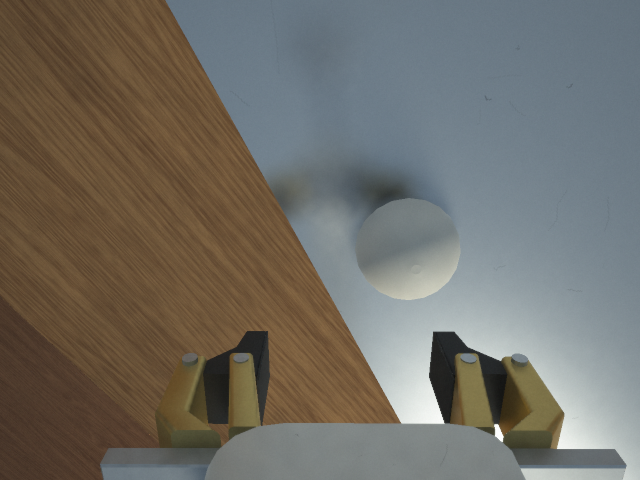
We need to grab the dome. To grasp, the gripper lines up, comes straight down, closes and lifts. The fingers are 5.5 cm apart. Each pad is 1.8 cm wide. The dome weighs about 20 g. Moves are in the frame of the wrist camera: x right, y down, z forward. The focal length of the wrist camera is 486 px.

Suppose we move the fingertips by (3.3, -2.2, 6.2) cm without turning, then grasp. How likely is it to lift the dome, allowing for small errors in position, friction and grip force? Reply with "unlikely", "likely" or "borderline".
borderline
